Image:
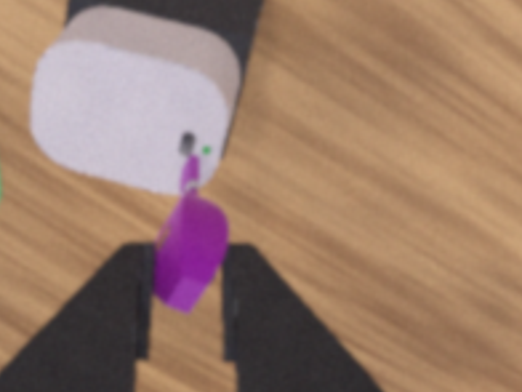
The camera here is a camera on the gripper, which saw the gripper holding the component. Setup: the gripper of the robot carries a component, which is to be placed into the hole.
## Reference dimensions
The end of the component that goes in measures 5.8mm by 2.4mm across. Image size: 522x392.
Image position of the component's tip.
(190, 164)

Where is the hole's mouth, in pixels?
(187, 144)

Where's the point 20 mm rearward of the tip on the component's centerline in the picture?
(188, 218)

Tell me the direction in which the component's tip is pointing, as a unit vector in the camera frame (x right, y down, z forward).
[-0.01, -0.39, 0.92]

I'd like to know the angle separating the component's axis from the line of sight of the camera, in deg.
31.0

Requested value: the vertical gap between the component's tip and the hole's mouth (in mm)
7.4

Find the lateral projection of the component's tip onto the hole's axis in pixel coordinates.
(181, 161)

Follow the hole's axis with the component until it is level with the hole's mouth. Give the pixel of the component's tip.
(196, 147)

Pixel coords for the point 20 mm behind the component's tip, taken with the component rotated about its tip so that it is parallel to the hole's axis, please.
(171, 218)

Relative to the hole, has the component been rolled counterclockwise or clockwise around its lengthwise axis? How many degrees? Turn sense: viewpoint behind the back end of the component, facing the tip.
Hard to tell from this view: probably between 40.0° clockwise and 13.0° clockwise. A closer look or another angle would help.

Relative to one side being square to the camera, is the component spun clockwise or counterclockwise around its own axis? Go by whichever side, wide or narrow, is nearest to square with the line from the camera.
Clockwise

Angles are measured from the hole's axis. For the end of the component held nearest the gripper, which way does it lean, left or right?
right

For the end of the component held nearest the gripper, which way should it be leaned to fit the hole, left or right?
left

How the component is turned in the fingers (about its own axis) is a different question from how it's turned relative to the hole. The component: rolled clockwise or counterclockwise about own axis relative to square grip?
Clockwise

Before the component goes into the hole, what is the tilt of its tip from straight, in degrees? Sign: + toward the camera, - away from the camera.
-3.1°

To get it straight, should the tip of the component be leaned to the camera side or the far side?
Lean it 3.1° to the camera side.
